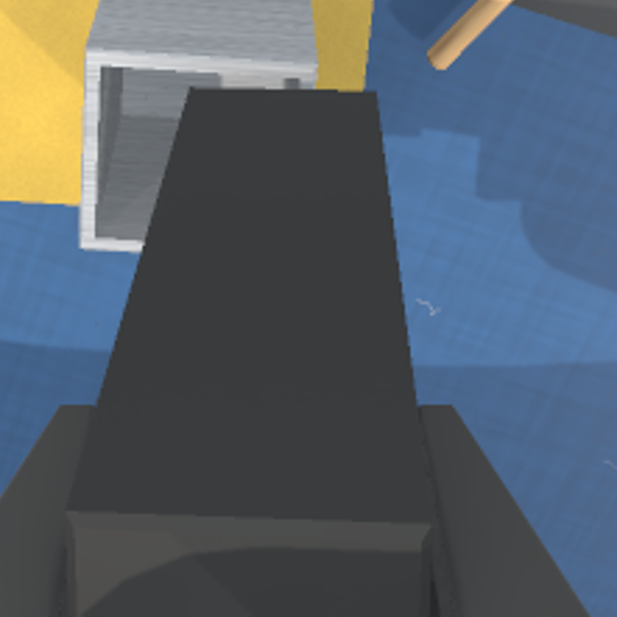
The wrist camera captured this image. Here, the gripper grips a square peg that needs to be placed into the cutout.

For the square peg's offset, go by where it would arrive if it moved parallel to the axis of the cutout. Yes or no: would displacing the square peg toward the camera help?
No

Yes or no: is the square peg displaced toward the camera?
Yes

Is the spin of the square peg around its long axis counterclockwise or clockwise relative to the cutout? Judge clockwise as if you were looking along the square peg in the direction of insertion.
Counterclockwise

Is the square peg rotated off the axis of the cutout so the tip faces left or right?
Right

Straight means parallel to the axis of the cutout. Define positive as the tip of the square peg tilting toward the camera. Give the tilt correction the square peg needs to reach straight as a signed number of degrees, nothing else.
6.5

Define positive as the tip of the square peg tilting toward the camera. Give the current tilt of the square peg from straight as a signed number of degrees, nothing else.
-6.5

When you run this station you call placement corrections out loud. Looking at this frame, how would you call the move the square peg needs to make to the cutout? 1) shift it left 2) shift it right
1

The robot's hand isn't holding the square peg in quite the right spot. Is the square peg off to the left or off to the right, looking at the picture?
It's off to the right.
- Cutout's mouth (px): [194, 160]
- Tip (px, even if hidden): [282, 173]
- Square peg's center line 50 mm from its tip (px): [267, 386]
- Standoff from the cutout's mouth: 5 mm
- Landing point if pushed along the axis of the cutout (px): [281, 157]
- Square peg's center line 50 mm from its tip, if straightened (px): [292, 436]
